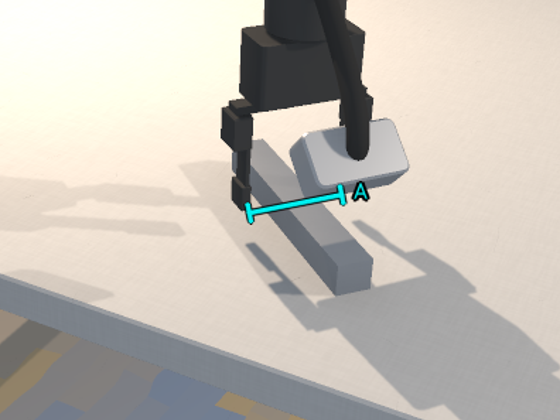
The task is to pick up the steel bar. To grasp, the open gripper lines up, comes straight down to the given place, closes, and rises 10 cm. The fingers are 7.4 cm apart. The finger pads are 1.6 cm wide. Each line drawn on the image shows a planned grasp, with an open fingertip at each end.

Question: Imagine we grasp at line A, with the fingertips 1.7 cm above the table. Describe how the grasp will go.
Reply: It's held firmly, and lifts cleanly.
